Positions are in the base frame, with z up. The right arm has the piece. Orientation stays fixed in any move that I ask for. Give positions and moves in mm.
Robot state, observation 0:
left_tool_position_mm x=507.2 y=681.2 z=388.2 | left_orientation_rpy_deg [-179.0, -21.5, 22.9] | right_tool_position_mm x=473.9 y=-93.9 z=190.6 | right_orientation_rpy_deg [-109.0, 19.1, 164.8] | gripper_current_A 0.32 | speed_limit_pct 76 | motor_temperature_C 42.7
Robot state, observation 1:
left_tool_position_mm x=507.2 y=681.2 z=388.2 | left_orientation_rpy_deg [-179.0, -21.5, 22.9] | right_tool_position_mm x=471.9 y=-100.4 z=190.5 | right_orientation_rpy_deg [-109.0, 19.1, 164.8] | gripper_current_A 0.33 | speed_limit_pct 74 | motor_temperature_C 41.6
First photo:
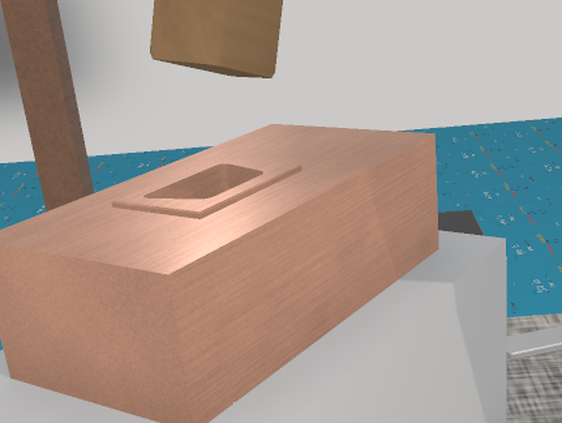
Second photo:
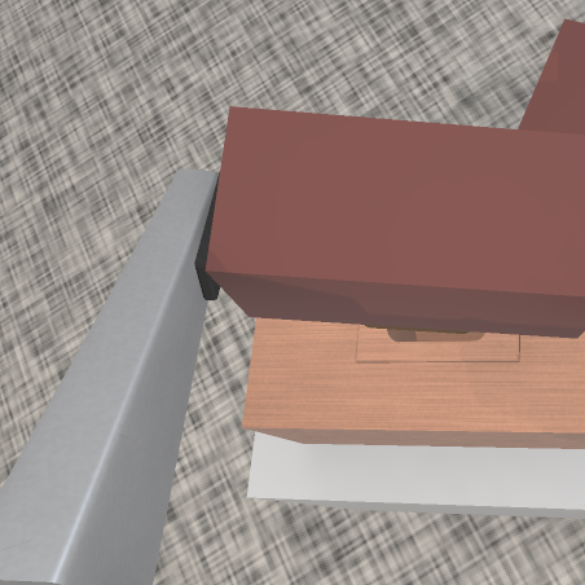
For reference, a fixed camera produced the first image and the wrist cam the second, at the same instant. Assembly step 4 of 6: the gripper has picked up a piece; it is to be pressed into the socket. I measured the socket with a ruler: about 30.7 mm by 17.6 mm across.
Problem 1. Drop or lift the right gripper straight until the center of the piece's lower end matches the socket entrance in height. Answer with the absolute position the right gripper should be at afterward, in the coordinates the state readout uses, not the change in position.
x=471.9 y=-100.4 z=164.4
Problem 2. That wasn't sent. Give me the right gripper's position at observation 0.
x=473.9 y=-93.9 z=190.6
